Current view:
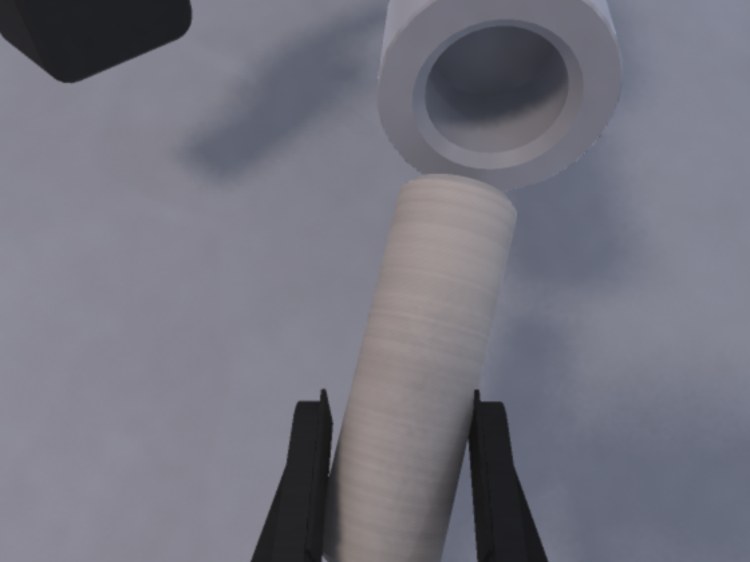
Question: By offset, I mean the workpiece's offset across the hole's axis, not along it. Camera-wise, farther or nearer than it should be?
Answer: Farther

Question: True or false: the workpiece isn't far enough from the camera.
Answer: False

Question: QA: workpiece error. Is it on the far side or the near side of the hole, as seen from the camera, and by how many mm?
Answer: Far side, 11 mm

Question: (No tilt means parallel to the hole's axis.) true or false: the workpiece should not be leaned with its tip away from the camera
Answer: false

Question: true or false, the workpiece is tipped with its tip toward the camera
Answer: true

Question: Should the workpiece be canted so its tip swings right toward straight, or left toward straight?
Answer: Left

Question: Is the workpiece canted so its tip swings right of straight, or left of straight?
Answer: Right

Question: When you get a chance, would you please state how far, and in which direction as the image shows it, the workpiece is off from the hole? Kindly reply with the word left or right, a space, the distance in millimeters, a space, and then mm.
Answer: left 6 mm

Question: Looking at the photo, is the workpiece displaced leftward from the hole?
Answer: Yes
